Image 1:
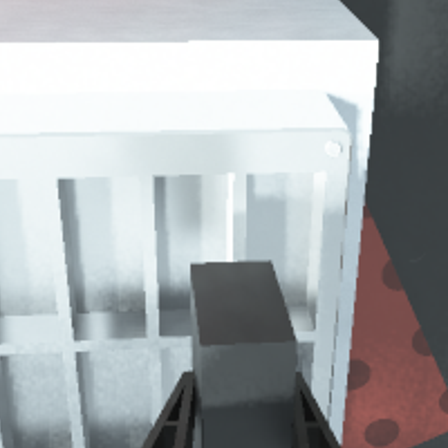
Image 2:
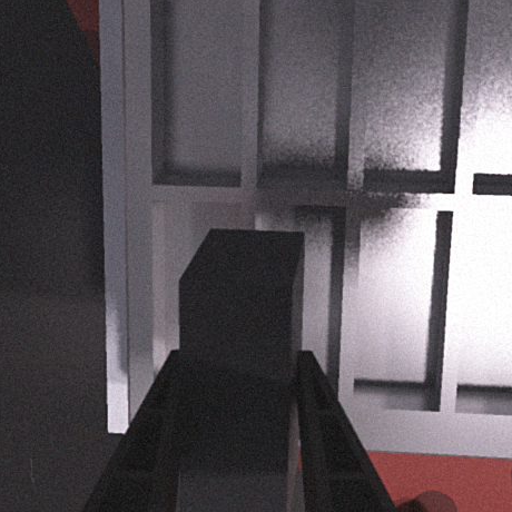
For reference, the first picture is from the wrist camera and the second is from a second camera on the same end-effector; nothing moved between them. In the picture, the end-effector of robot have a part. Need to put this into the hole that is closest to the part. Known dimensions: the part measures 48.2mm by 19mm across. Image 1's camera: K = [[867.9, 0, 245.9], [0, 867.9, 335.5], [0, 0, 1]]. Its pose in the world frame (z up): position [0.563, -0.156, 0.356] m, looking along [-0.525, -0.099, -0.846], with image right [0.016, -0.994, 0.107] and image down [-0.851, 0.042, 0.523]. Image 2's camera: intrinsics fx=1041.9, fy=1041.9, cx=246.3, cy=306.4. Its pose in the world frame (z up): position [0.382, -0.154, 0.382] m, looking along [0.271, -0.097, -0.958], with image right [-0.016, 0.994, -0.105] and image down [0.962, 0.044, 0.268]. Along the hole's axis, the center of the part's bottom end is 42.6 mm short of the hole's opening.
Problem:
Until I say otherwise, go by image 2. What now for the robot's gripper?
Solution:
Move the part 7 mm right and 2 mm away from the camera. Then guide it straight in.
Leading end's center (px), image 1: (230,350)
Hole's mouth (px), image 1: (194,259)
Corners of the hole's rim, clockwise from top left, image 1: (152,175), (233,173), (232,334), (159,337)
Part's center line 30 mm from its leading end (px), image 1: (243,421)
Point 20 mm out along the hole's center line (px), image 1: (199,293)
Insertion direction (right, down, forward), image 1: [-0.11, -0.52, 0.85]
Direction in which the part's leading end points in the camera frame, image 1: [-0.11, -0.49, 0.86]
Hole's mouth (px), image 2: (297,307)
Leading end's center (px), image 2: (256,343)
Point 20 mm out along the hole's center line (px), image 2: (292,330)
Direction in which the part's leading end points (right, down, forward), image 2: [0.11, -0.30, 0.95]
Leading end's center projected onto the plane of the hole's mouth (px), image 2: (272,291)
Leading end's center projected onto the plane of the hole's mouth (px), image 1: (216,270)
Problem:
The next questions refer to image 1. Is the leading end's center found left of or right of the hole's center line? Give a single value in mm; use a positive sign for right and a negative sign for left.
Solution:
6
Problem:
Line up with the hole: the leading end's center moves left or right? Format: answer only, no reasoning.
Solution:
Left
